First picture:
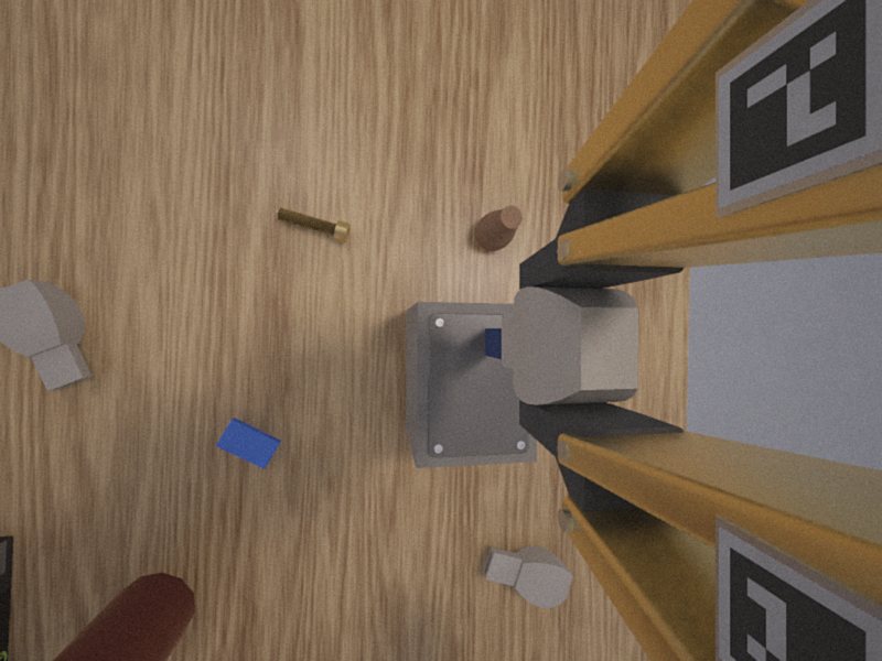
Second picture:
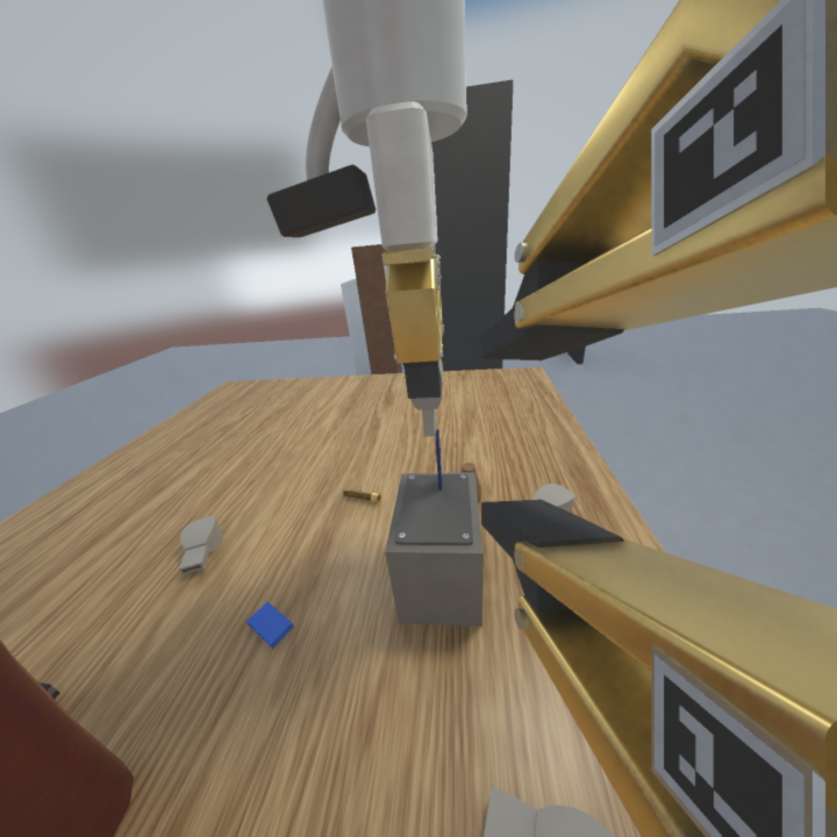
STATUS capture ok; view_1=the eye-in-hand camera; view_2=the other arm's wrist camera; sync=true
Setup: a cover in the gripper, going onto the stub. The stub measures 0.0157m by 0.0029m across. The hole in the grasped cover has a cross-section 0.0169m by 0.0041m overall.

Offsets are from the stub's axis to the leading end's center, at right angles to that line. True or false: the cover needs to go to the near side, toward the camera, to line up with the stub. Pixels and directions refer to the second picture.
True
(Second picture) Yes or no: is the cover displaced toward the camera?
No
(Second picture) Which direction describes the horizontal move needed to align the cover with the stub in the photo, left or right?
Right
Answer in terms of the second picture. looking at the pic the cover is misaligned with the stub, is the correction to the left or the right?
to the right
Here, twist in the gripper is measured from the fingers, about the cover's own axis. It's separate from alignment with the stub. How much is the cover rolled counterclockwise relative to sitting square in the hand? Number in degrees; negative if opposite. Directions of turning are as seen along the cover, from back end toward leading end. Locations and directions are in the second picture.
0
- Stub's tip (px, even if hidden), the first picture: x=522, y=346
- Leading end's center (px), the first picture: x=511, y=340
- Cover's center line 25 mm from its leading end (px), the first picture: x=535, y=342
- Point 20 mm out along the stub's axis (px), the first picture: x=542, y=348
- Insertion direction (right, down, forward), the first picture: [-0.17, 0.00, 0.98]
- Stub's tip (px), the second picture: x=437, y=433
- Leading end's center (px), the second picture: x=430, y=430
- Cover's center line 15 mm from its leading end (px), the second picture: x=428, y=414
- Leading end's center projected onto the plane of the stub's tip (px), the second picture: x=430, y=432
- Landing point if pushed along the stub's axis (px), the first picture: x=509, y=340
